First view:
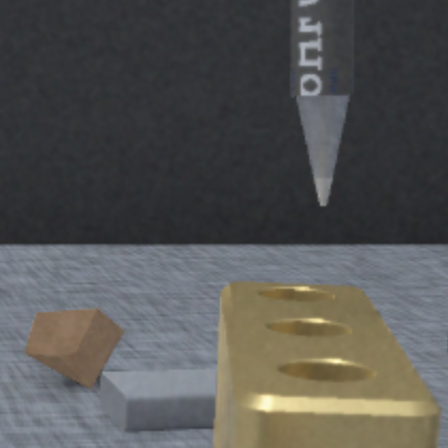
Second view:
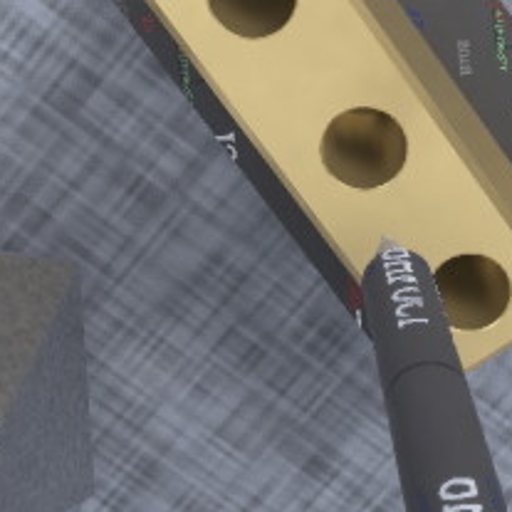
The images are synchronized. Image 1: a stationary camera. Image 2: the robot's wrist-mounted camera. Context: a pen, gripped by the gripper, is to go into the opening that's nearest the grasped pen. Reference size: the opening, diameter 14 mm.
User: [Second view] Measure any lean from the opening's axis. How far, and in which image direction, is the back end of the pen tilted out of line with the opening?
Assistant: 5° to the right
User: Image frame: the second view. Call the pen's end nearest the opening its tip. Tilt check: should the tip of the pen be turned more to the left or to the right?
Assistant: right
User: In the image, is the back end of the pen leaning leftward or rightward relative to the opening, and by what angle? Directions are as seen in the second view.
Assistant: Rightward, 5°
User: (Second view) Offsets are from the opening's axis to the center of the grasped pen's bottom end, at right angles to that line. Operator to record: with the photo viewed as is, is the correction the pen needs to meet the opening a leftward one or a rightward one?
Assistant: Leftward
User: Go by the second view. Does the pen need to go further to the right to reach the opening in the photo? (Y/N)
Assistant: N
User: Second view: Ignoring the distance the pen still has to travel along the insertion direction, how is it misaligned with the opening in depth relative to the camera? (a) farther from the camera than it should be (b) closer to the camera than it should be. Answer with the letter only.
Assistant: a
